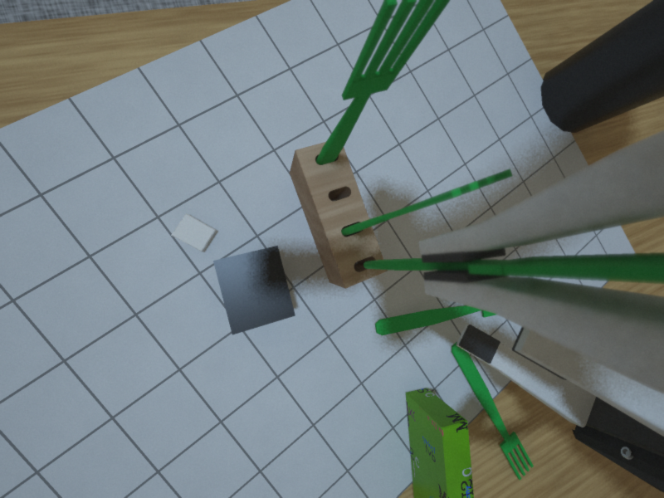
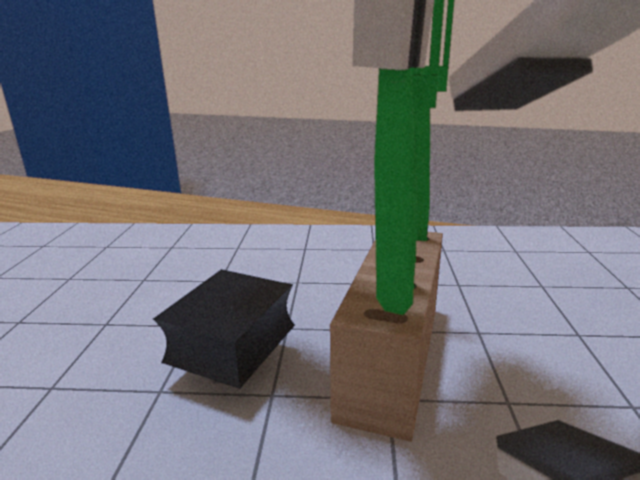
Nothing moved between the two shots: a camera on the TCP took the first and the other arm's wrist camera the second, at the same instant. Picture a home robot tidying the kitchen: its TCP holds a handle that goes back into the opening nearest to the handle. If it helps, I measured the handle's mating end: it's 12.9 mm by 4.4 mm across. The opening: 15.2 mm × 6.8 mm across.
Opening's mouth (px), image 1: (365, 264)
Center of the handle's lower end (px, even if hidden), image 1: (371, 264)
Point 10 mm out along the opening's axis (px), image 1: (371, 264)
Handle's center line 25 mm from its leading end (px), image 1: (386, 264)
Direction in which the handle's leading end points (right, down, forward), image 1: [-0.17, 0.05, 0.98]
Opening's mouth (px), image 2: (385, 315)
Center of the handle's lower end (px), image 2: (394, 311)
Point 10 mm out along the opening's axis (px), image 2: (386, 290)
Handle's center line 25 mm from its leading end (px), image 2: (394, 241)
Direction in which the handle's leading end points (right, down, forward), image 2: [0.06, 0.93, 0.36]
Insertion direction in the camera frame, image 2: [0.02, 0.91, 0.40]
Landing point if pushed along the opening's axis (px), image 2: (394, 319)
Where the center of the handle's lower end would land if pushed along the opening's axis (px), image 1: (369, 264)
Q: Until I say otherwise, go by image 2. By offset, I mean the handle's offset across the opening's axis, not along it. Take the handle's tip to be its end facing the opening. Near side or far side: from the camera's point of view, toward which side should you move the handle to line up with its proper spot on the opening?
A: Far side
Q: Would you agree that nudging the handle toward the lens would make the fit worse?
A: Yes
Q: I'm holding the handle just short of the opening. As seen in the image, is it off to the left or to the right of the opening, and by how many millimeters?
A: To the right, 3 mm
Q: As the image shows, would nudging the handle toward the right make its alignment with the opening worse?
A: Yes
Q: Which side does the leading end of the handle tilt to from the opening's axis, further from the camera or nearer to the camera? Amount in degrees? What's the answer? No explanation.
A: 3° nearer
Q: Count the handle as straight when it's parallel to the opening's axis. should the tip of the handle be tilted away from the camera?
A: yes
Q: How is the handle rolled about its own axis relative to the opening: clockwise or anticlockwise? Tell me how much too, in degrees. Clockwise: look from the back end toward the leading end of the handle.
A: 14° clockwise
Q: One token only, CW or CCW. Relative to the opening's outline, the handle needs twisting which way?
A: CCW
